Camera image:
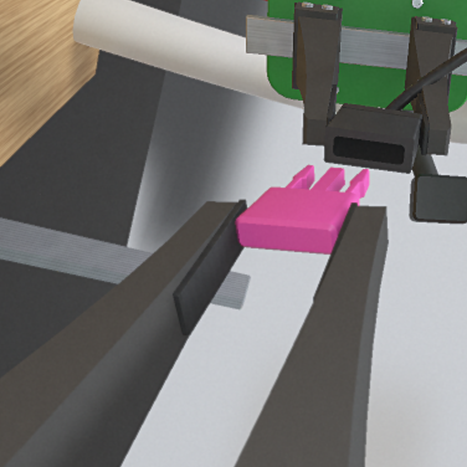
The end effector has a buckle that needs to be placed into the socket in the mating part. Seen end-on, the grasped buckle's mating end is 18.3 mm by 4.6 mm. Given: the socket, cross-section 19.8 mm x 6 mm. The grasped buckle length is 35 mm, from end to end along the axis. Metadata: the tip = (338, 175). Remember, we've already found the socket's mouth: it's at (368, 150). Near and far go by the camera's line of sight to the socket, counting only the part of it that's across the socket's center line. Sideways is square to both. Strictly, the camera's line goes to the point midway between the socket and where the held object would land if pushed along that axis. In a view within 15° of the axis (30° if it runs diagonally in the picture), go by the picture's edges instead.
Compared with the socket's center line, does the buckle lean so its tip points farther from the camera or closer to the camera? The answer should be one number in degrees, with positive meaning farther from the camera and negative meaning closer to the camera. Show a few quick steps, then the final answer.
Tip at (338, 175)
30 mm back along its center line: (294, 227)
If it were straight, that would be at (309, 227)
The difference has a component of 6.7 px farther from the camera
At about 3.99 px/mm, that's 6.7 / 3.99 = 1.7 mm
Its rear end leans asin(1.7 / 30) = 3° that way, so its tip points closer to the camera
Answer: -3

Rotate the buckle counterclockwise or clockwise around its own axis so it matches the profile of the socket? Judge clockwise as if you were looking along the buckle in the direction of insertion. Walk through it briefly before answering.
Across its tip, its midline runs from (307, 172) to (369, 177)
Matched to the socket, that would run from (307, 169) to (369, 180)
So it's rolled about 7° counterclockwise
Answer: Clockwise

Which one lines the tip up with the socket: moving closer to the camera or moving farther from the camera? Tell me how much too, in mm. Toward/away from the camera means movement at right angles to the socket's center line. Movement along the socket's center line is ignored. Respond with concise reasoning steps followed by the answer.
Tip at (338, 175), socket at (368, 150)
Gap along the axis ≈ 13.7 mm
Pushed straight in, it lands at (348, 156)
Its miss has a component of 14.2 px farther from the camera
Scale that way ≈ 3.3 px/mm
Offset = 14.2 / 3.3 = 4.3 mm
Answer: Closer, 4.3 mm

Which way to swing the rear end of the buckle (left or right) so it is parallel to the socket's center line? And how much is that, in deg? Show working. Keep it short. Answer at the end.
Tip at (338, 175)
30 mm back along its center line: (294, 227)
If it were straight, that would be at (309, 227)
The difference has a component of 13.7 px left
At about 4.69 px/mm, that's 13.7 / 4.69 = 2.9 mm
Its rear end leans asin(2.9 / 30) = 6° that way, so its tip points right
Answer: Right, 6°
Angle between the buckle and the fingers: 7°
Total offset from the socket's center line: 5.9 mm
